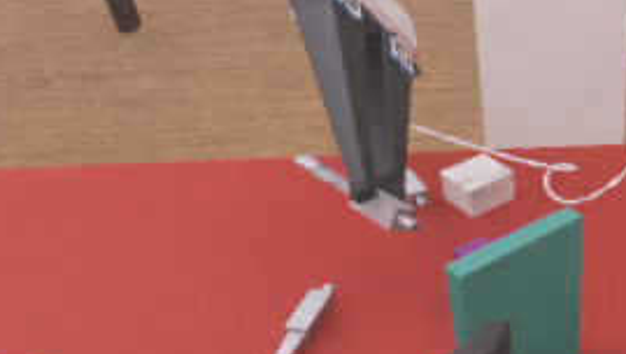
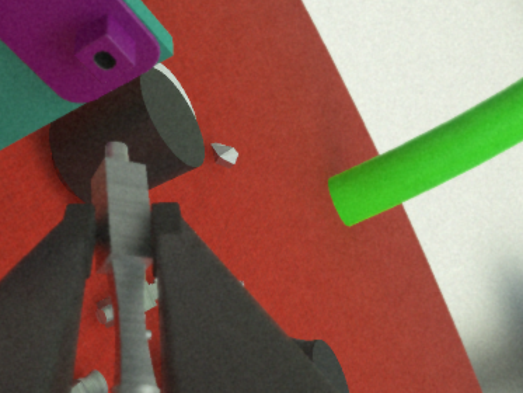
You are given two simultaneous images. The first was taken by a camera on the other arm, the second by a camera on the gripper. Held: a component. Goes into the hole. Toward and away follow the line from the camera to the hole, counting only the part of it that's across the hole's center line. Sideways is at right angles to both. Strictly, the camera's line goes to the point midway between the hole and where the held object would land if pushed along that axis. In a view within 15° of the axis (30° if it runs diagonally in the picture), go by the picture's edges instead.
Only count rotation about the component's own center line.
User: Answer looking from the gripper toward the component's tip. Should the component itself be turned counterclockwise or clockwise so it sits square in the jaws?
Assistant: counterclockwise
